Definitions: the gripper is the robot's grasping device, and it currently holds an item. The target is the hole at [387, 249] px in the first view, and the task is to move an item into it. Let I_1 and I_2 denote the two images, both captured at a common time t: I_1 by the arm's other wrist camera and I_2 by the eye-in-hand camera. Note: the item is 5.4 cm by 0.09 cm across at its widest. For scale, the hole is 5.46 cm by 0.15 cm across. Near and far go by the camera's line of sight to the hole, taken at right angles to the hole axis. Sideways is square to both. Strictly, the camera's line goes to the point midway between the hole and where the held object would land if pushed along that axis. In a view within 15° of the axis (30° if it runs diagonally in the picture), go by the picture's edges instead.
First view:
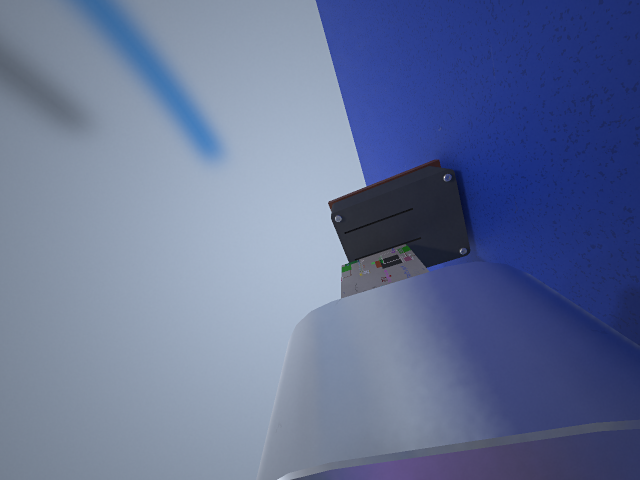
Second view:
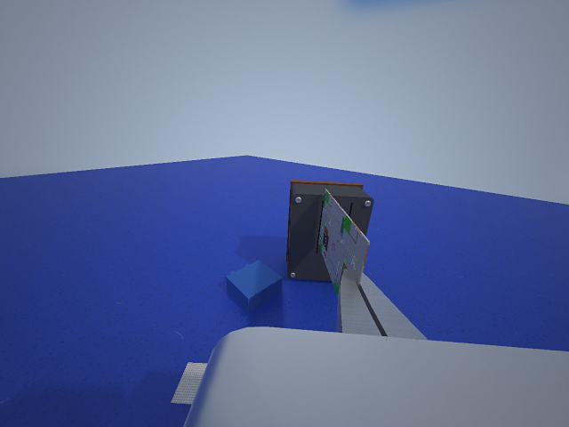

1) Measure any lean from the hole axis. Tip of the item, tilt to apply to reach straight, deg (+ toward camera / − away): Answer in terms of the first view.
4°
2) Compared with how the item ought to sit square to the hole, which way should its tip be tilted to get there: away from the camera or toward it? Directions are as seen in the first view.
Toward it
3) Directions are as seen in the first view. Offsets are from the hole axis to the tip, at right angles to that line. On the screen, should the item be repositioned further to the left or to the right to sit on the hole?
It should be repositioned further to the right.
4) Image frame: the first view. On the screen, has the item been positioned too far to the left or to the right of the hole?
It has been positioned too far to the left.
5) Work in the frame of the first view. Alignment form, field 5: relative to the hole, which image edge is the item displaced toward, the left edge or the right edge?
Left edge
